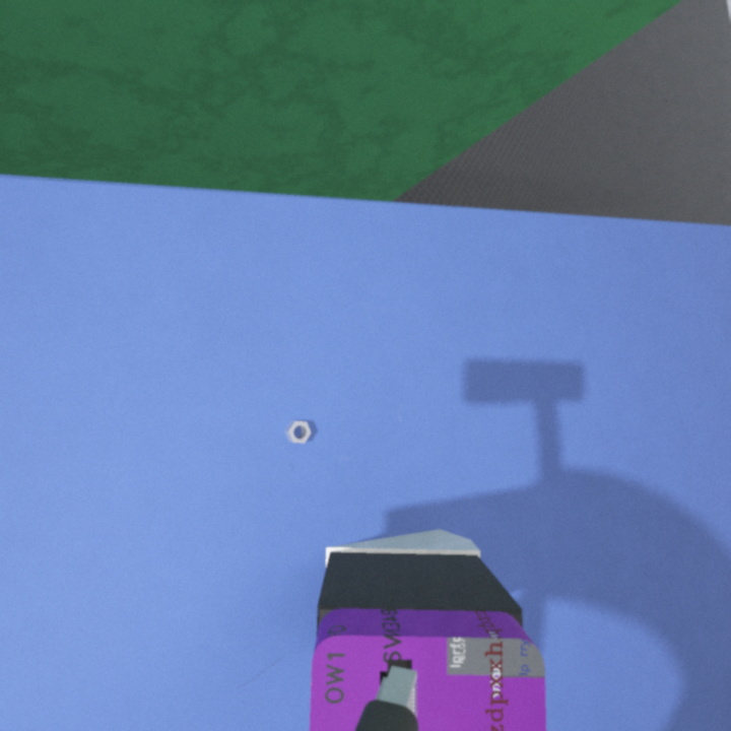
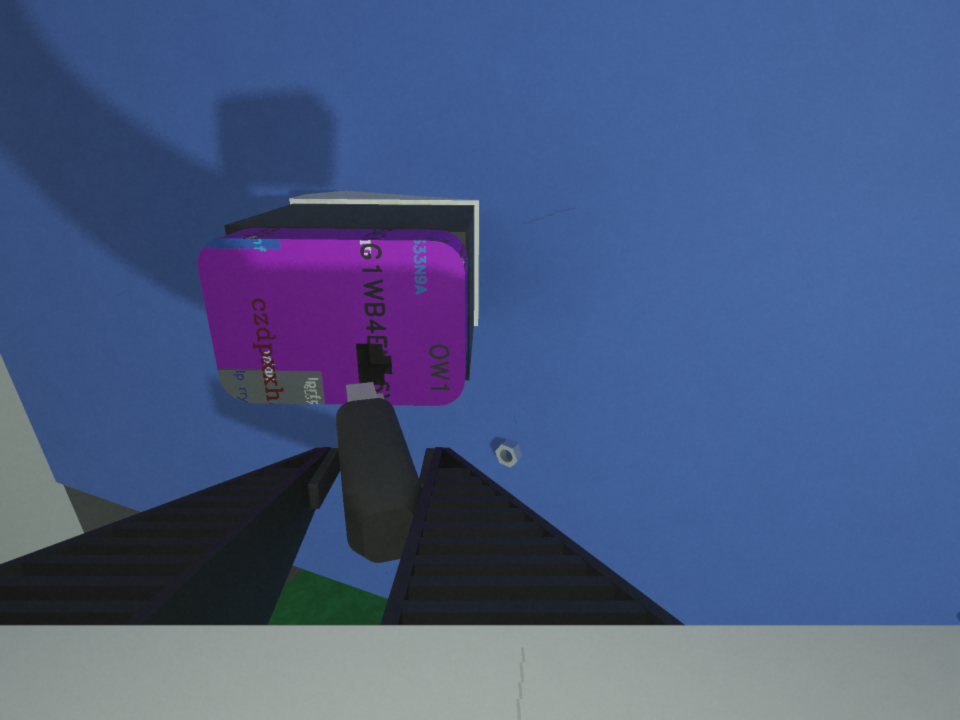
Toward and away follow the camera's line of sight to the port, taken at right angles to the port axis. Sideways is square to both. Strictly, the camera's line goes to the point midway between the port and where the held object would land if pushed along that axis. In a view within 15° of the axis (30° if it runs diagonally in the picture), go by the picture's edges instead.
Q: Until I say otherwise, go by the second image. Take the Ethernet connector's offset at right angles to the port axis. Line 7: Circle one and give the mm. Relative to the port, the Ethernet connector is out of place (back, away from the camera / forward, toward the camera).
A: Back, away from the camera, 4.8 mm

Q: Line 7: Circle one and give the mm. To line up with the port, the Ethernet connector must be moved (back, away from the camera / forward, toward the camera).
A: Forward, toward the camera, 4.8 mm

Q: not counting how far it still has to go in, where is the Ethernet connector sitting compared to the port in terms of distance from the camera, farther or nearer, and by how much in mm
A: farther, 4.8 mm

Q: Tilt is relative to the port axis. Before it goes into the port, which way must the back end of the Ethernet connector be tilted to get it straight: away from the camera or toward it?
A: The back end must be tilted 12° away from the camera.

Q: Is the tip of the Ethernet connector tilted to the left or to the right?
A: The tip is tilted to the left.

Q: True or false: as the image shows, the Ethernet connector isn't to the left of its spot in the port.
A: True

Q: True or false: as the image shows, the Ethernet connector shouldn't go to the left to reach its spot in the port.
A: False
